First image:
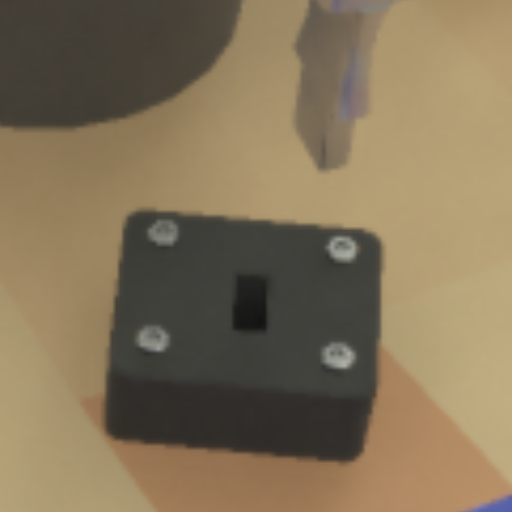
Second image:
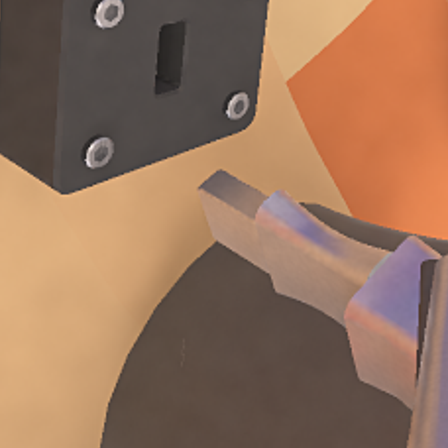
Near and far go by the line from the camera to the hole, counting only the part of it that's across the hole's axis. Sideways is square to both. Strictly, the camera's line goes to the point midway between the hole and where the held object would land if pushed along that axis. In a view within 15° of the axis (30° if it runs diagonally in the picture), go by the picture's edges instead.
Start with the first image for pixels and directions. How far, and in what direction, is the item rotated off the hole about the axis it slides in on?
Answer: 24 degrees counterclockwise
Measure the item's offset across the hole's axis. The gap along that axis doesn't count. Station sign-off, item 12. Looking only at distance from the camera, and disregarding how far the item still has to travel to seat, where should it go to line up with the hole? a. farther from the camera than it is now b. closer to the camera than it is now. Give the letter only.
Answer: b
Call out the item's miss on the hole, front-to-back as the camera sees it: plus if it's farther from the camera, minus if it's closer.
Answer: +12.0 mm
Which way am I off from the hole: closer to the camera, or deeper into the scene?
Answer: Deeper into the scene.
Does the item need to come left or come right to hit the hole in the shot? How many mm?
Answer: Left, 5.5 mm
